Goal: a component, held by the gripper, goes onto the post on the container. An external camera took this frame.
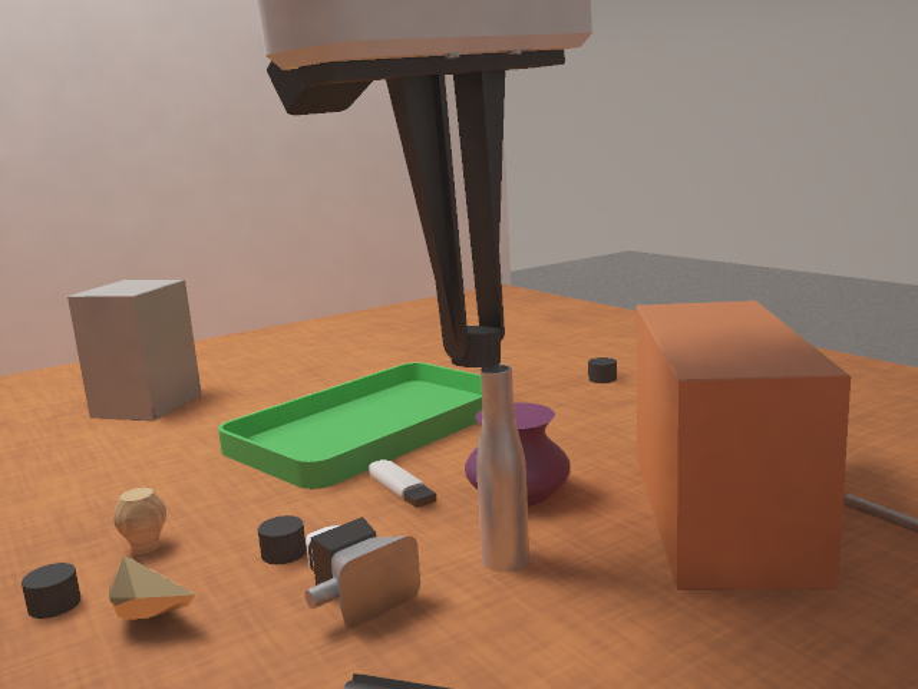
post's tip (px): (496, 368)
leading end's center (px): (475, 362)
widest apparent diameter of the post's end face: 32 px
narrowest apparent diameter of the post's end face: 9 px
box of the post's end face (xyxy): [480, 364, 511, 373]
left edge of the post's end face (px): (480, 369)
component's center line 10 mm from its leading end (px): (476, 338)
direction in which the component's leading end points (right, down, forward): [-0.01, 0.98, 0.18]
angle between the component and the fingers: 9 deg
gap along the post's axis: 1 mm
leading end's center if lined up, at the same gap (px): (496, 366)
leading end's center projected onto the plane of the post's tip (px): (475, 365)
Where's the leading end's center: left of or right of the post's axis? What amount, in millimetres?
left, 8 mm
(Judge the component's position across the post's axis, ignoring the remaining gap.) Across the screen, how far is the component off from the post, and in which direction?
8 mm to the left
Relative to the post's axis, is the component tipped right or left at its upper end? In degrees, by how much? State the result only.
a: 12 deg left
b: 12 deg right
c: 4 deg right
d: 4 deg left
c
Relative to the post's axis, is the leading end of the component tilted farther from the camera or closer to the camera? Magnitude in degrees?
closer, 4 deg
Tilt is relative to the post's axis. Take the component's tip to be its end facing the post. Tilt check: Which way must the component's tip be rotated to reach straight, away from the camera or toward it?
The tip must be rotated 4° away from the camera.
